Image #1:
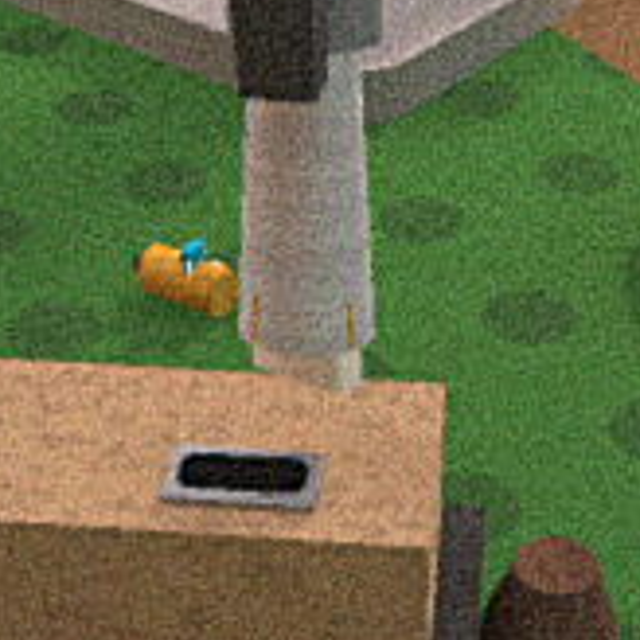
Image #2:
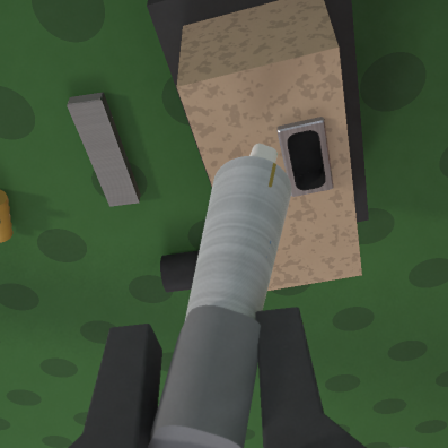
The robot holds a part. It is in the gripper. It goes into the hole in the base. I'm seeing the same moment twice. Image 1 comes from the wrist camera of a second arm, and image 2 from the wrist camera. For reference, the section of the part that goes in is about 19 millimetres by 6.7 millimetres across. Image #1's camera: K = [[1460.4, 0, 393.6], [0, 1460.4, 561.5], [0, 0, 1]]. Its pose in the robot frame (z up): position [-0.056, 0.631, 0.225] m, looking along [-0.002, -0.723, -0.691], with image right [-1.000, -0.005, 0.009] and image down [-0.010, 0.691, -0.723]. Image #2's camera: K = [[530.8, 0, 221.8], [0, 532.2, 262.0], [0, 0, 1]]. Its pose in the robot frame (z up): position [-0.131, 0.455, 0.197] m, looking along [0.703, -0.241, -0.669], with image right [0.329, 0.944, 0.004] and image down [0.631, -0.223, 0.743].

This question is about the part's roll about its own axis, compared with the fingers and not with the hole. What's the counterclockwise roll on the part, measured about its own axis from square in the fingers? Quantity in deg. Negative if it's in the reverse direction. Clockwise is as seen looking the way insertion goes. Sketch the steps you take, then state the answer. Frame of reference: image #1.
Across its tip, its midline runs from [264, 360] to [350, 388]
Square in the fingers, that would run from [253, 369] to [360, 379]
So it's rolled about 26° clockwise
Final answer: -26
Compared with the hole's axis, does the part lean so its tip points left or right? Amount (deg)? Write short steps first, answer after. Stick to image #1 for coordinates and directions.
Tip at [306, 374]
30 mm back along its center line: [305, 197]
If it were straight, that would be at [300, 213]
The difference has a component of 6.5 px right
At about 6.53 px/mm, that's 6.5 / 6.53 = 1.0 mm
Its tail end leans asin(1.0 / 30) = 2° that way, so its tip points left
Final answer: 2 degrees left
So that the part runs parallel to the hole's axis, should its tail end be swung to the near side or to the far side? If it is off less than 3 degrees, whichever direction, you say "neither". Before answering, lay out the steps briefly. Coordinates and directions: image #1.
If it were straight, the part would be seen about 54° from end-on
It's seen about 65° from end-on
Its tail end leans 65 - 54 = 11° to the far side, so its tip points to the near side
Final answer: Near side
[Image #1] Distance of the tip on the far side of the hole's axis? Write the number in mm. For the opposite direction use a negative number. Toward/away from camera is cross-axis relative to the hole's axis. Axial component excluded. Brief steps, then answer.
Image #1: tip at [306, 374], hole at [242, 472]
Image #2: tip at [256, 169], hole at [306, 161]
Let g be the gap along the axis, d the offset away from image #1's camera, and s the offset to the right in image #1
s ≈ 11.5 mm
In image #1 it looks 15.5 mm out along the axis: 0.77 g + 0.64 d - 0.02 s = 15.5
In image #2 it looks -13.9 mm across the axis (right is positive): -0.98 d - 0.18 s = -13.9
Solving: g = 10.4 mm, d = 12.1 mm
Final answer: 12.1
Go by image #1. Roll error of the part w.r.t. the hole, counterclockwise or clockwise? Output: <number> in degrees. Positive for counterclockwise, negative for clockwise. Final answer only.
-31
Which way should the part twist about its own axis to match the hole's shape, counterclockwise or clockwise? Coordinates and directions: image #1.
Counterclockwise
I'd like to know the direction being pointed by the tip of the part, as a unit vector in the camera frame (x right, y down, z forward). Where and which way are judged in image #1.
[-0.02, 0.85, 0.53]
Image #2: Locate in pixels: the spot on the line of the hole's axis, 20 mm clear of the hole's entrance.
[315, 207]
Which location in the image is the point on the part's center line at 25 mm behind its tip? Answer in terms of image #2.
[241, 236]
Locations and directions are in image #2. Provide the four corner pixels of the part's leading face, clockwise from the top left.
[255, 141], [278, 149], [256, 195], [236, 188]
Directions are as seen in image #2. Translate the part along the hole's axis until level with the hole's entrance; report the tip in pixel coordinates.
[254, 147]
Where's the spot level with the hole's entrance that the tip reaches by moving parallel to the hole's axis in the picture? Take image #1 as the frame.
[308, 423]
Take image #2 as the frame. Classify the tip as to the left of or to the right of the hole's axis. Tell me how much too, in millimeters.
14.5 mm left
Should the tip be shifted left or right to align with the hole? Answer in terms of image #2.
Right
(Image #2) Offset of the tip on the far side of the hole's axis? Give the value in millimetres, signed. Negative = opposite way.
-8.1
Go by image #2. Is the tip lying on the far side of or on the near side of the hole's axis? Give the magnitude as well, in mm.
8.1 mm to the near side
